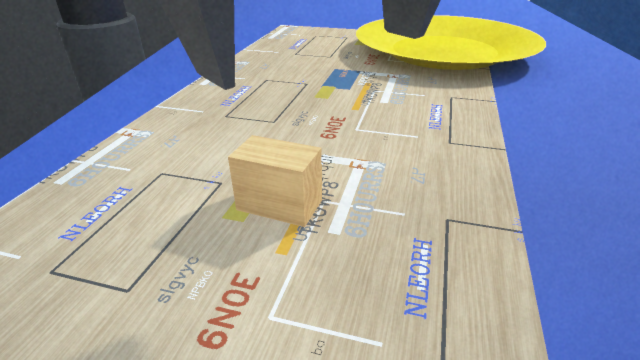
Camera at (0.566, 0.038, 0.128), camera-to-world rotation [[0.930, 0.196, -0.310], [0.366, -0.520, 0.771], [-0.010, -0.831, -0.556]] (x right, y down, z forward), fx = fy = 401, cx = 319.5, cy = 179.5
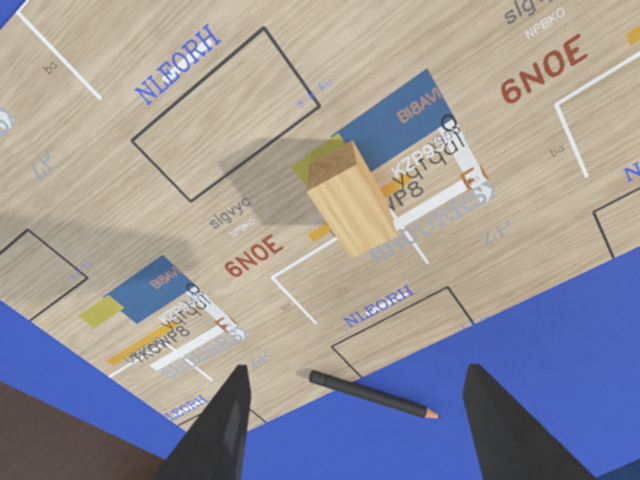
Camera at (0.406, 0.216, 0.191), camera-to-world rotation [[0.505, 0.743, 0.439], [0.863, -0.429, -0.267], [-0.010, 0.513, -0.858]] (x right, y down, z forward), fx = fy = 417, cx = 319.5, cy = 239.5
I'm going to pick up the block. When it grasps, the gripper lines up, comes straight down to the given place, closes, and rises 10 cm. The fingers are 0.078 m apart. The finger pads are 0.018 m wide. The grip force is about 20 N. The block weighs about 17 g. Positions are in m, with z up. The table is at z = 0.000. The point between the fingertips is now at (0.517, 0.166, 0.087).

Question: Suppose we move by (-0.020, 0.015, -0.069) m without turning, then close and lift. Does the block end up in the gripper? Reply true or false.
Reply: true

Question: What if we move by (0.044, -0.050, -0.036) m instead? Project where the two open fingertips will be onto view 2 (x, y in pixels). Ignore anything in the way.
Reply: (230, 408) and (382, 407)

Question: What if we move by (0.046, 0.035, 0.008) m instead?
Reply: (393, 437) and (604, 437)

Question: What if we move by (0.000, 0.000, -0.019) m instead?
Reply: (256, 342) and (451, 340)

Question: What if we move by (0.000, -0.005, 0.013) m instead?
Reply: (232, 415) and (463, 414)

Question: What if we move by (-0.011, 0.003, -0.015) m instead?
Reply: (244, 327) and (450, 325)

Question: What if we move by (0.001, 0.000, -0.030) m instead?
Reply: (261, 325) and (446, 324)

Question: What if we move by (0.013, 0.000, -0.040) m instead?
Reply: (279, 327) and (450, 326)

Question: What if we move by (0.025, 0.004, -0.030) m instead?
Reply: (299, 355) and (474, 354)
